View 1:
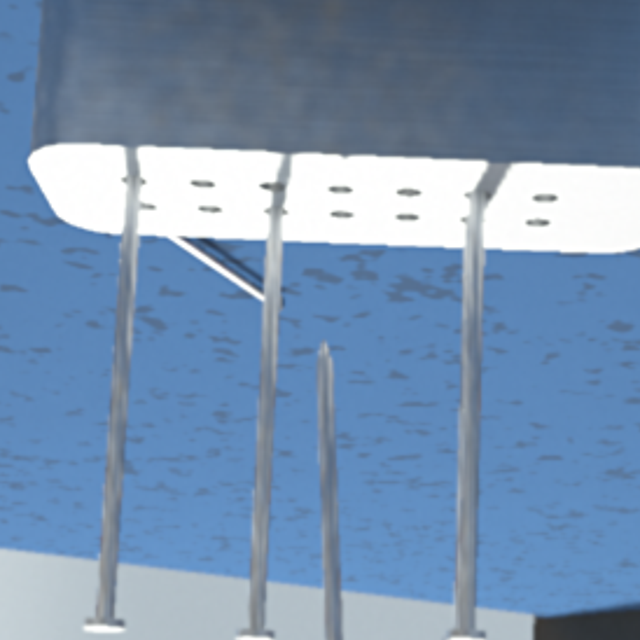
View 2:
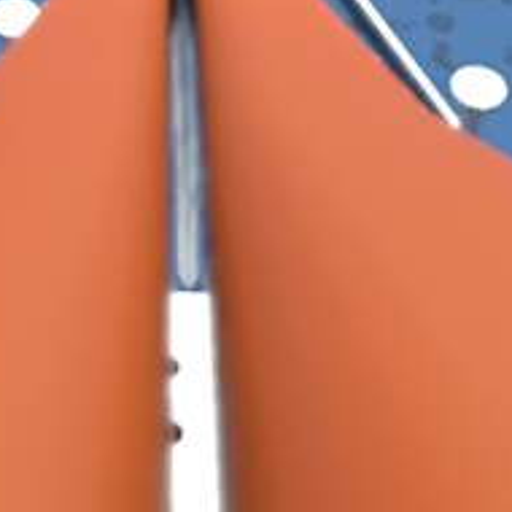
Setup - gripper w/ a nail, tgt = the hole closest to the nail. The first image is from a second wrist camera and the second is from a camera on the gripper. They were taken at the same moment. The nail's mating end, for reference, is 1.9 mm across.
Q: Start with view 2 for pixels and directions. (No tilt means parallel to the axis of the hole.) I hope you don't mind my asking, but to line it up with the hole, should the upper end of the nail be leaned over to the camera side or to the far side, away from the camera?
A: Far side

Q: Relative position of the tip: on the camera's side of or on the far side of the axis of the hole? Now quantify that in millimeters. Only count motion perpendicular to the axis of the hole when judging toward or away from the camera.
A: Camera's side, 1.8 mm
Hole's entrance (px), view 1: (341, 214)
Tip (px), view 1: (323, 339)
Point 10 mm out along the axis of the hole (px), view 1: (338, 299)
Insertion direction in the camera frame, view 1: [0.03, -0.98, 0.17]
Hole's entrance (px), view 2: (166, 366)
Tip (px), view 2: (189, 288)
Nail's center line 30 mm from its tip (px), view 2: (183, 77)
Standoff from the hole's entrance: 15.4 mm
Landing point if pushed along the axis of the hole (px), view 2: (180, 384)
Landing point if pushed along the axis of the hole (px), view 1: (329, 207)
